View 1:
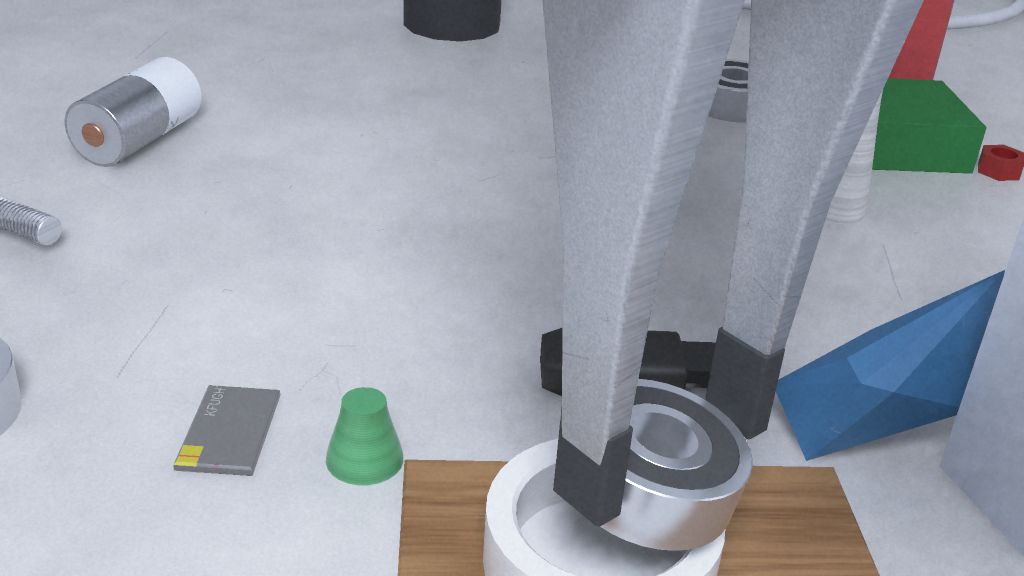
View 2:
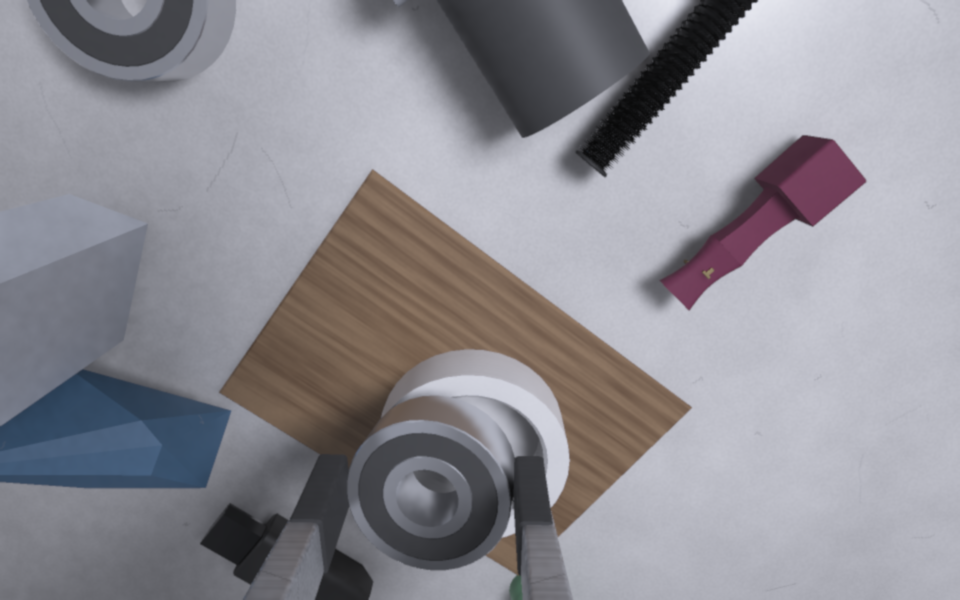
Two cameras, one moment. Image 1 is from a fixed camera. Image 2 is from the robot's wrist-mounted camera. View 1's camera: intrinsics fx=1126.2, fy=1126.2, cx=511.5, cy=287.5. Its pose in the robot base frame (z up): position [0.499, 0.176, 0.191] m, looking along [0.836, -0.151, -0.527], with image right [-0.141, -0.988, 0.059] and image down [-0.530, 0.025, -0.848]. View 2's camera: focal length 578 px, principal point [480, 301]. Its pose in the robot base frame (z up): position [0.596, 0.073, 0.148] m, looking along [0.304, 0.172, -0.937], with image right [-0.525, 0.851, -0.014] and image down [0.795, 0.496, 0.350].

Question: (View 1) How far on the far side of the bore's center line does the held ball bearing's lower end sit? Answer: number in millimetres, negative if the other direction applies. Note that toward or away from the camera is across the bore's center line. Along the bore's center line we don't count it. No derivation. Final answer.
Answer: +3.3

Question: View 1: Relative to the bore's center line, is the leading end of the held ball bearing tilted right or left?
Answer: Left

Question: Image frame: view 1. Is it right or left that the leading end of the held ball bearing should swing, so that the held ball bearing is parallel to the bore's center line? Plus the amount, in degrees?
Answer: Right, 10°
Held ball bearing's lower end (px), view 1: [645, 484]
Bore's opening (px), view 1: [605, 511]
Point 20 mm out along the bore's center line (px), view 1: [614, 442]
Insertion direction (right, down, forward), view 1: [-0.06, 0.85, 0.53]
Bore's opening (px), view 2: [470, 463]
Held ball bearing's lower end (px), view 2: [439, 466]
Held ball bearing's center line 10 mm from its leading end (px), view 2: [431, 488]
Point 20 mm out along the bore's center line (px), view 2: [467, 515]
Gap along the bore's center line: 7.0 mm
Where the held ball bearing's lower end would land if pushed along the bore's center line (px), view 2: [442, 450]
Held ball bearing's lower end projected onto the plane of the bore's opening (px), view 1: [641, 508]

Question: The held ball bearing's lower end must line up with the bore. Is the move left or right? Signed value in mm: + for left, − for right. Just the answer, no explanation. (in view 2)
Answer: -7.8

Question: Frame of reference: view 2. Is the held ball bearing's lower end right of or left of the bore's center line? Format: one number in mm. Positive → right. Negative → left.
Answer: -7.8
